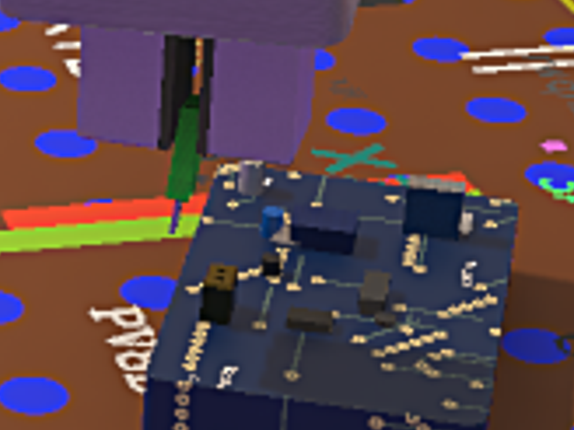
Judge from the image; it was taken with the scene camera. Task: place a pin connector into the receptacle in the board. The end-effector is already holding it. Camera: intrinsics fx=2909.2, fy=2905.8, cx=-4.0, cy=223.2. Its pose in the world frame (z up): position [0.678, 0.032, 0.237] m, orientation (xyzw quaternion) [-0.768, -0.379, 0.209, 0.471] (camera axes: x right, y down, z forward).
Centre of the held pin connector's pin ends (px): [173, 230]
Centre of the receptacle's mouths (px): [220, 274]
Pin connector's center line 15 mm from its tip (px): [190, 138]
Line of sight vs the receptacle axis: 61°
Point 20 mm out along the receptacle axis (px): [230, 159]
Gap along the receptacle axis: 10.9 mm
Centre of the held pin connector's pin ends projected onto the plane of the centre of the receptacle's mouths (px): [168, 293]
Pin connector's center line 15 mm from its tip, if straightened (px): [179, 141]

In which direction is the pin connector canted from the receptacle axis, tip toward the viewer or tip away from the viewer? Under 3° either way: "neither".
Toward

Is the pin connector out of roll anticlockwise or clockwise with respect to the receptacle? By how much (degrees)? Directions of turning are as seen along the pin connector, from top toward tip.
Can't tell exactly from this view: probably between 12° clockwise and 62° anticlockwise. I'd look again from closer, or from another side.

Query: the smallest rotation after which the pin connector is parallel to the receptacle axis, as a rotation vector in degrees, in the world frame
[8, 0, 0]

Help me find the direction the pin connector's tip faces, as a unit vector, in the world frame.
[0.00, -0.14, -0.99]

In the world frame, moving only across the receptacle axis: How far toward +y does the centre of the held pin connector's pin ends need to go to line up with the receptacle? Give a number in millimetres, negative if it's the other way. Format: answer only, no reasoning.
+10.6

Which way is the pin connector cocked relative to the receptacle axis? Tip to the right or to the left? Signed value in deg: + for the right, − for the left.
-6

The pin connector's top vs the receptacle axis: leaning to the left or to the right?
Right

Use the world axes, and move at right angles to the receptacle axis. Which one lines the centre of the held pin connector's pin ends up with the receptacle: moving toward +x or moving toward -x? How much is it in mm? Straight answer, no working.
0.2 mm +x

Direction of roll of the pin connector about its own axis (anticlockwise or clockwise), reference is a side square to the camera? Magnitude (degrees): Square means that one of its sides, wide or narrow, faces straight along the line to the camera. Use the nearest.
Unclear from this view: somewhere between 48° clockwise and 26° anticlockwise. I'd look again from closer, or from another side.

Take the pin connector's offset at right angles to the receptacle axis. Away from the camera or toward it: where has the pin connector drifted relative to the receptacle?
Toward it
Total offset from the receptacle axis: 10.6 mm
